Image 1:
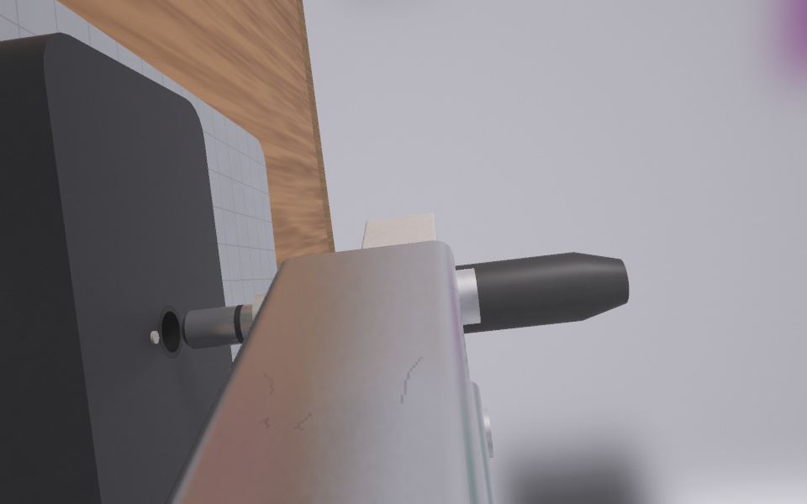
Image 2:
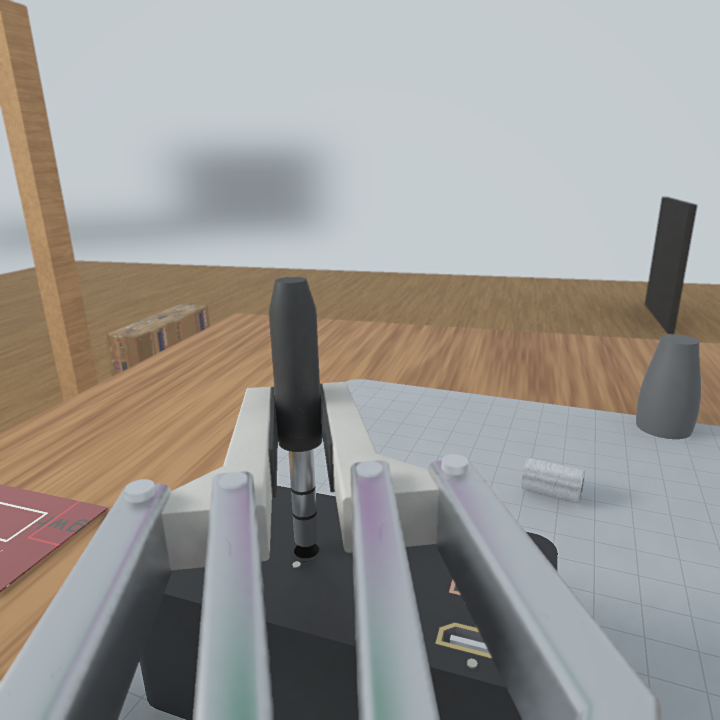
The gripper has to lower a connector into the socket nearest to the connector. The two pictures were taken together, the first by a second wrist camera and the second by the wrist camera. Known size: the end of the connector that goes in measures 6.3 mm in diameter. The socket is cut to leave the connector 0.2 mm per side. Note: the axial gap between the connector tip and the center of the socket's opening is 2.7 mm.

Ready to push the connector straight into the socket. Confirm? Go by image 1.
Yes. It's lined up and straight, so guide it straight in.
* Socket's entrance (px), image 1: (171, 331)
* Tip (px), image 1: (187, 330)
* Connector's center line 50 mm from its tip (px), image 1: (491, 296)
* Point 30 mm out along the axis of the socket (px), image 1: (350, 311)
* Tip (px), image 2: (306, 541)
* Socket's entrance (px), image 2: (306, 550)
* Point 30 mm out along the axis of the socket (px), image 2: (300, 451)
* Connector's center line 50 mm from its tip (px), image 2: (295, 365)
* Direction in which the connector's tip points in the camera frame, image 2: [0.02, 0.94, 0.33]
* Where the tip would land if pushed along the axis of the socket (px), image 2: (307, 550)
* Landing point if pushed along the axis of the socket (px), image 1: (171, 332)
